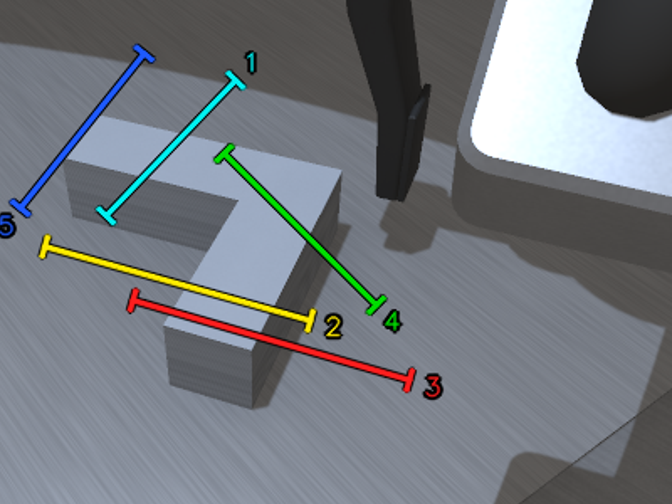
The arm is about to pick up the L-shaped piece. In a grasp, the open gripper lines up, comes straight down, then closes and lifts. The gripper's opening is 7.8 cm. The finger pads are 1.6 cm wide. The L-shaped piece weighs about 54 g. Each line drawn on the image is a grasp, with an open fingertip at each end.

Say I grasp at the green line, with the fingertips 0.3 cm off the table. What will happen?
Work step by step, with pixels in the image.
Open fingertips: (224, 153) and (376, 305)
Way in: clear.
The fingers overlap it by 1.9 cm from their tips.
They meet a corner or a slope.
That's too steep for friction to hold.
Answer: It slips out as the fingers close.
